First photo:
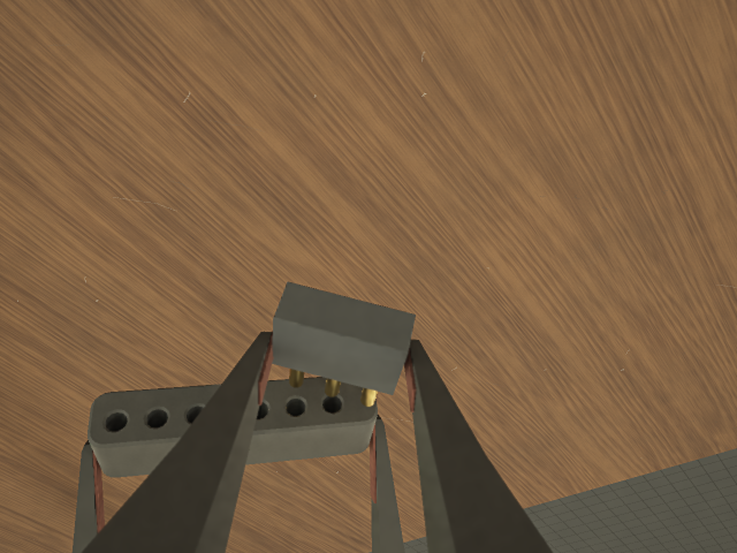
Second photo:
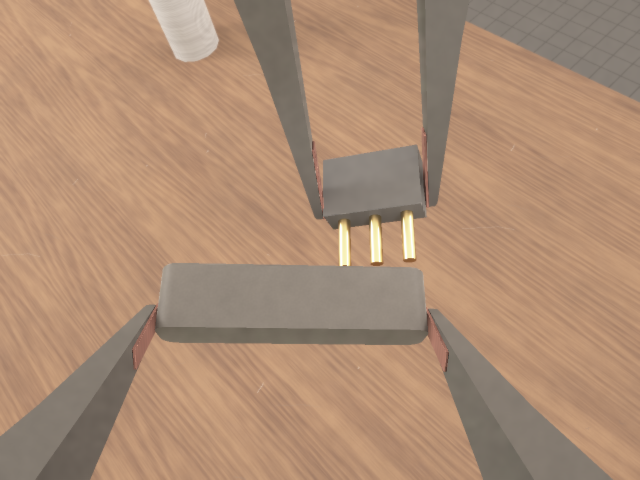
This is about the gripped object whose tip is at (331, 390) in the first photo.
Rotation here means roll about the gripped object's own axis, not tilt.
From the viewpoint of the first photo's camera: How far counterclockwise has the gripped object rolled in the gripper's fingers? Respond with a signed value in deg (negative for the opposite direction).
-11.0

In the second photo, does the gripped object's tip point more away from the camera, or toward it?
toward

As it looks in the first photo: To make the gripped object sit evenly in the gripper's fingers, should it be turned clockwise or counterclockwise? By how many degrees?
counterclockwise, 11.0°

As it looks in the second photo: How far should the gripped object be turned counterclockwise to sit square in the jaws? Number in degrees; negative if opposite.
-11.0

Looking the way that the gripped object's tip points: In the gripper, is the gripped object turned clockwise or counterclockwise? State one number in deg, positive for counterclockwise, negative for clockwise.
-11.0
